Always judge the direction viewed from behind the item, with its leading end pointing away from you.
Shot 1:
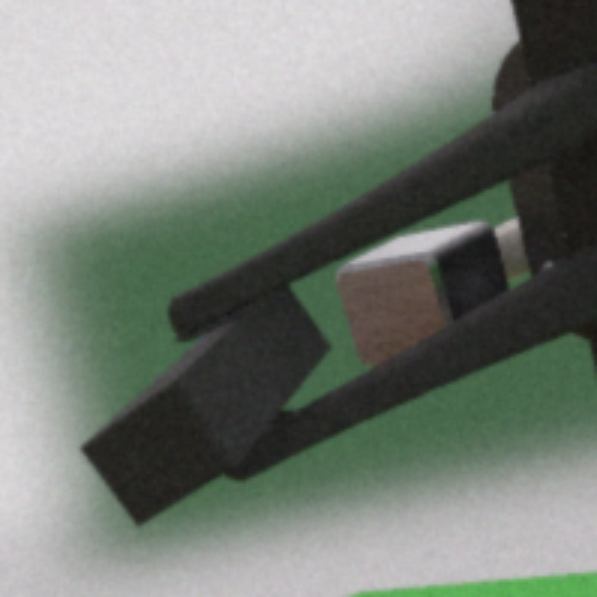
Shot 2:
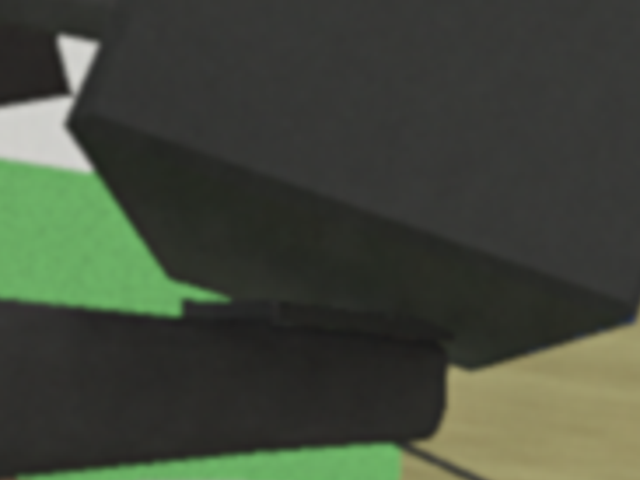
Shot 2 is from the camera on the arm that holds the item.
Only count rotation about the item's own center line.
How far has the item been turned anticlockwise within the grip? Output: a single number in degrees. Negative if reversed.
-17
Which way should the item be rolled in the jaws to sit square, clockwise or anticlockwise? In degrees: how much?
Anticlockwise, 17°
